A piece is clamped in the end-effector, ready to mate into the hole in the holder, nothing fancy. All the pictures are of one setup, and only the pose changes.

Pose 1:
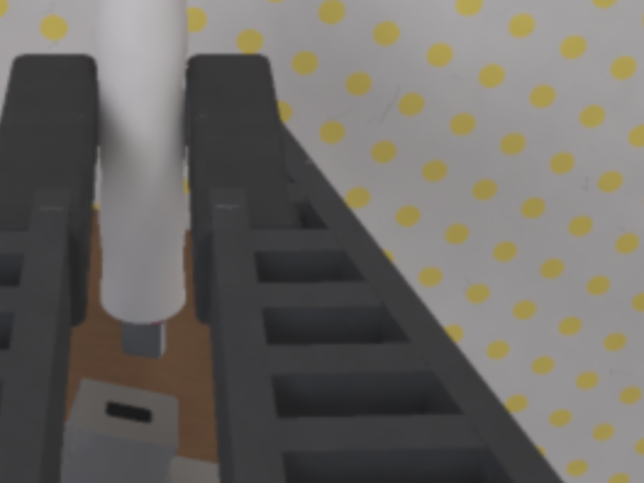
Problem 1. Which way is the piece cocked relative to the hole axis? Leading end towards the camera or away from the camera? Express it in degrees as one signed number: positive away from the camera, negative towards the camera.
4

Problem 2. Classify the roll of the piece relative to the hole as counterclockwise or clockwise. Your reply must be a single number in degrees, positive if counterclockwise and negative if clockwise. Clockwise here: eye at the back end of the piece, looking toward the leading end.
-13

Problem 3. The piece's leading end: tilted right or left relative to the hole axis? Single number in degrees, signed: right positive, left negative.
15
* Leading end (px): [143, 352]
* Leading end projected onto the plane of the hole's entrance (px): [128, 396]
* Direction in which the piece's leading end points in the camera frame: [-0.03, 0.89, 0.46]

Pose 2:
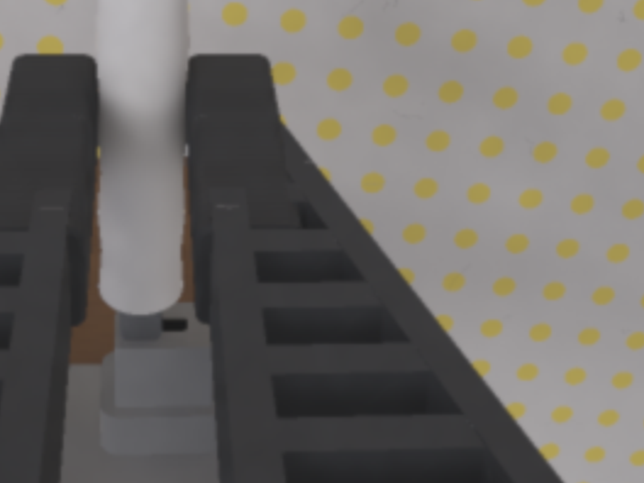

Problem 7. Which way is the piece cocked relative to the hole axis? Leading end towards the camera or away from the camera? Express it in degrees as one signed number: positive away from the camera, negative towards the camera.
7

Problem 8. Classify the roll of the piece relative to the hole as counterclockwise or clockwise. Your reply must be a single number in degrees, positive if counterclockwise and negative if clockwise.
0

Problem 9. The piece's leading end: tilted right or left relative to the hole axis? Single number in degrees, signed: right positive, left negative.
-1
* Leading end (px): [140, 335]
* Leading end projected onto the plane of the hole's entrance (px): [140, 336]
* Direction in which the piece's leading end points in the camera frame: [-0.05, 0.83, 0.56]

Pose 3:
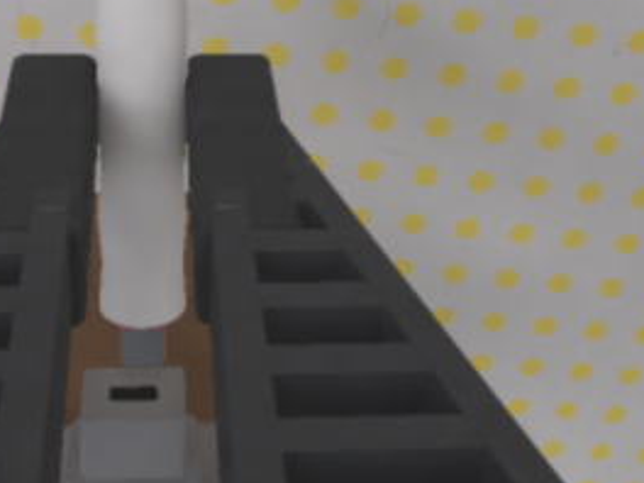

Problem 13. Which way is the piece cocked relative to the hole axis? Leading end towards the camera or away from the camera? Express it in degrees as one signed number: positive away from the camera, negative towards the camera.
-6

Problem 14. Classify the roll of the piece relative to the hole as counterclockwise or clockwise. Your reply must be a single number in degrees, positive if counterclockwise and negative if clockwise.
0

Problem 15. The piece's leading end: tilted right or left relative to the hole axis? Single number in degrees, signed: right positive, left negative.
0
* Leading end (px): [142, 363]
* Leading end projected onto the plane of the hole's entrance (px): [143, 391]
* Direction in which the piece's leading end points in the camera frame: [-0.03, 0.92, 0.39]

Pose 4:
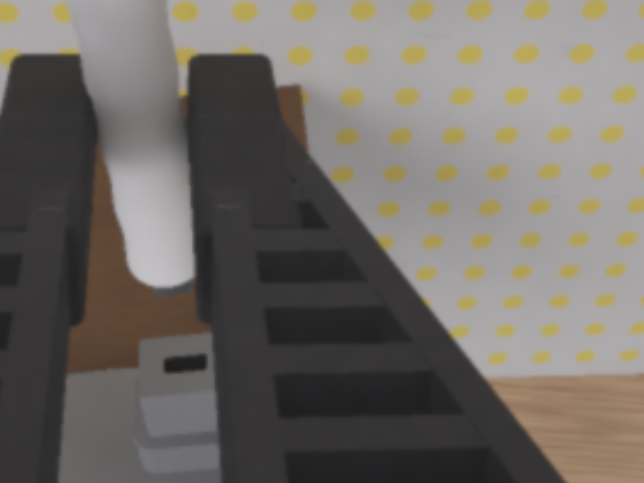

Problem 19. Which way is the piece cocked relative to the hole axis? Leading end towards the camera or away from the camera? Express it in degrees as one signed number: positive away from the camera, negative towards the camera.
6

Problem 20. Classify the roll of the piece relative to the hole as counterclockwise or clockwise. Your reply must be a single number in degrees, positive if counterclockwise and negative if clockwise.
3

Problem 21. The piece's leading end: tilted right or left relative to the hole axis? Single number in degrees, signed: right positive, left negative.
0
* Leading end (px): [173, 289]
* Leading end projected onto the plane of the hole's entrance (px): [183, 334]
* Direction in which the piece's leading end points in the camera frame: [0.07, 0.66, 0.75]

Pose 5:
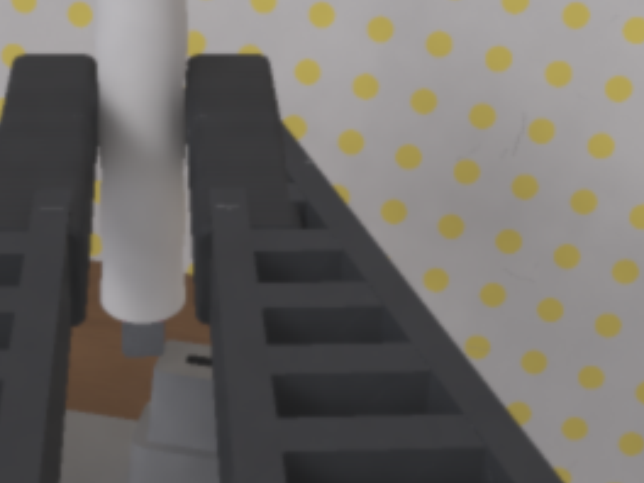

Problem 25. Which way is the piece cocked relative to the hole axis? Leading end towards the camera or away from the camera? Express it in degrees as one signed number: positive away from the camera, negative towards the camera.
14

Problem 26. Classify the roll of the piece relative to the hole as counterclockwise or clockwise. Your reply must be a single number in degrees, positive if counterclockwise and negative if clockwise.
12

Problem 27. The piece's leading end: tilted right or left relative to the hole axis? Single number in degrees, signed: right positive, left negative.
4
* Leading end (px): [143, 352]
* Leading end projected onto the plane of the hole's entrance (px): [142, 359]
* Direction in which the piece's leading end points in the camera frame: [-0.03, 0.89, 0.46]

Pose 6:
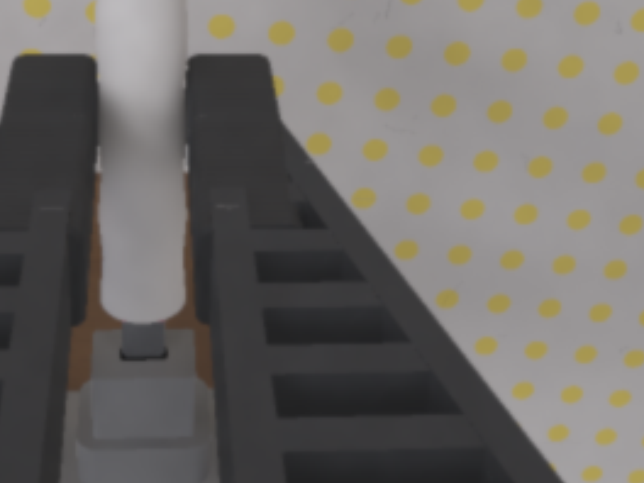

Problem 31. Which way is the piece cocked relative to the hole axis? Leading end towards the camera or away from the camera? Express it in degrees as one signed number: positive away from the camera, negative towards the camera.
0

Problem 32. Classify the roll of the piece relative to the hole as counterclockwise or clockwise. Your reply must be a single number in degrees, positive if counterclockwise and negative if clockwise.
0

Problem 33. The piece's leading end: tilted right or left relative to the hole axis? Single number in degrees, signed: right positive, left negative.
0
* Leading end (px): [143, 352]
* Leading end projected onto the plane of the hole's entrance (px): [143, 353]
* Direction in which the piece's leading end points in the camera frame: [-0.03, 0.89, 0.46]

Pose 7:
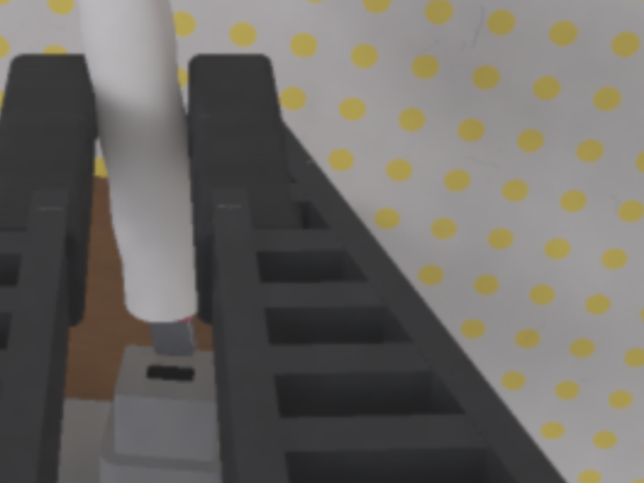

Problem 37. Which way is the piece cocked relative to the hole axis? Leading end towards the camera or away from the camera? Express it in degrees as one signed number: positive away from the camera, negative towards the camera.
-1

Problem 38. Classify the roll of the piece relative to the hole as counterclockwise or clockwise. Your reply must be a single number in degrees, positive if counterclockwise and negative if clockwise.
-6

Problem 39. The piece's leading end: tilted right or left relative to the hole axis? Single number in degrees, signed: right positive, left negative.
7
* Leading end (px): [176, 351]
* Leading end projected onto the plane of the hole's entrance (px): [176, 366]
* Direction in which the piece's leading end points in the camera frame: [0.09, 0.88, 0.46]
